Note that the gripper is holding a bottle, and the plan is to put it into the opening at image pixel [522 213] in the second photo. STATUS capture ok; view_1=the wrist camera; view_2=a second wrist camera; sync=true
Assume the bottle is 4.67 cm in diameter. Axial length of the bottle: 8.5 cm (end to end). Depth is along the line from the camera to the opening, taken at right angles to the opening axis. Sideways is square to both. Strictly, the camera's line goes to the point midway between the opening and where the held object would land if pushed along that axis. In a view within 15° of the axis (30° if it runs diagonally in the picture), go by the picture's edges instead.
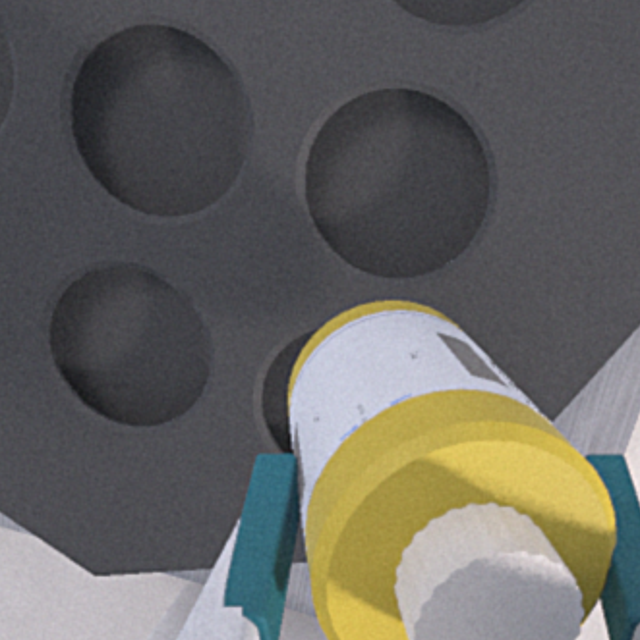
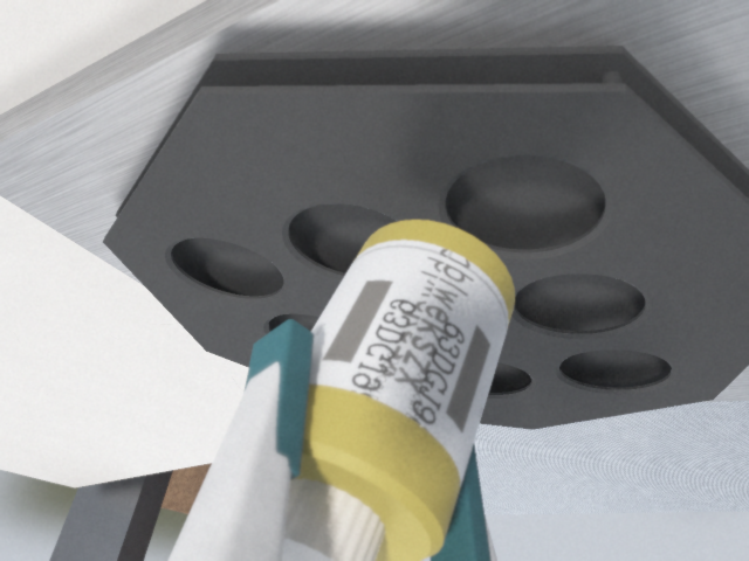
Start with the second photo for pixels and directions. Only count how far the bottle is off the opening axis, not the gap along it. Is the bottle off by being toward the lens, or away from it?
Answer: Toward the lens, 3.0 mm.
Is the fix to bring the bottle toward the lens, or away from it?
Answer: Away from the lens, 3.0 mm.
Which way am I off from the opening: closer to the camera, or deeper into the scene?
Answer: Closer to the camera.
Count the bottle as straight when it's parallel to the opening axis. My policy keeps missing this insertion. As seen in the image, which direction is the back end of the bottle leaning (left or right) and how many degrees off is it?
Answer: Left, 11 degrees
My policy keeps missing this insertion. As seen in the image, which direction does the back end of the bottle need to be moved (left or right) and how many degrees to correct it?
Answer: Right, 11 degrees
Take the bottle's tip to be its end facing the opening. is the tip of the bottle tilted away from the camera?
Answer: yes
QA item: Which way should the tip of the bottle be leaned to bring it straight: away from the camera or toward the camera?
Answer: The tip should be leaned 15° toward the camera.
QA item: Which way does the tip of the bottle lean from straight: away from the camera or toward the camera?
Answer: The tip leans 15° away from the camera.
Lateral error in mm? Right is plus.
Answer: -24.0 mm
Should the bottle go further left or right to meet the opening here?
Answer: right
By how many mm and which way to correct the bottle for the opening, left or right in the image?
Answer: 24.0 mm right
